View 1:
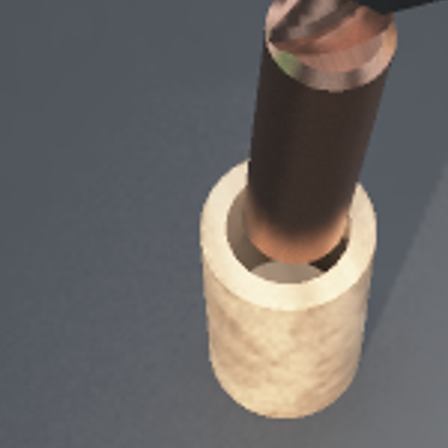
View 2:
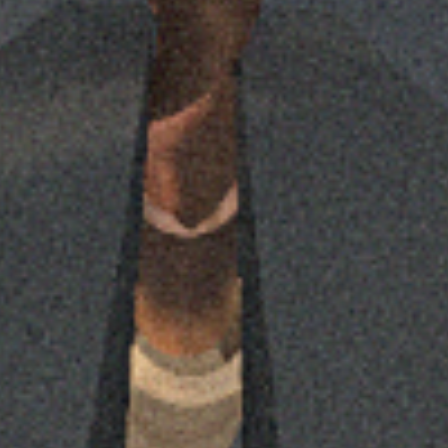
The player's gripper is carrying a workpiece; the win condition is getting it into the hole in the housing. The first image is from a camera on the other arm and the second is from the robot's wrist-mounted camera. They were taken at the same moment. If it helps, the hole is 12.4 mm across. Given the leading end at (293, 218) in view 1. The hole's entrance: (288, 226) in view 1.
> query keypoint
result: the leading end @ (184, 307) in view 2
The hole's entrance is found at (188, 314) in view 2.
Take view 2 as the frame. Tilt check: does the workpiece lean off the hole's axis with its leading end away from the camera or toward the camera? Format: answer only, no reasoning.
away
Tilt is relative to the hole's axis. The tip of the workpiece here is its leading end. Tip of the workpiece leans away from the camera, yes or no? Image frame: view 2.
Yes
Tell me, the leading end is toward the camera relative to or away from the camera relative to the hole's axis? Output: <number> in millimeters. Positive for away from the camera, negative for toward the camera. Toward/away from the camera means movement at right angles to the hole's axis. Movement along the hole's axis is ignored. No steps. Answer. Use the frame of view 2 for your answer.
-0.5
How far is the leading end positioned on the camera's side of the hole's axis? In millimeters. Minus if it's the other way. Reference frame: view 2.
0.5
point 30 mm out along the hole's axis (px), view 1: (292, 65)
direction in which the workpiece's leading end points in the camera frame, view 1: [-0.11, 0.45, 0.89]
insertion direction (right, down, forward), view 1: [-0.05, 0.51, 0.86]
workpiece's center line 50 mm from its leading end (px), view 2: (187, 110)
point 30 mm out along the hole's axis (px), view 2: (217, 197)
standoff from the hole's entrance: 2.9 mm
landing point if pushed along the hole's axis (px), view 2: (181, 317)
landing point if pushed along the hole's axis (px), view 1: (293, 231)
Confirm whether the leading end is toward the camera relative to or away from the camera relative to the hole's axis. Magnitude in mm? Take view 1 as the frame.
toward, 0.6 mm
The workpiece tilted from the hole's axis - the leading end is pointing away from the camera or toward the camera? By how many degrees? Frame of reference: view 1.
away, 4°
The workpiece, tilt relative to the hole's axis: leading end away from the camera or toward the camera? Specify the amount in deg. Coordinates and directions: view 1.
away, 4°
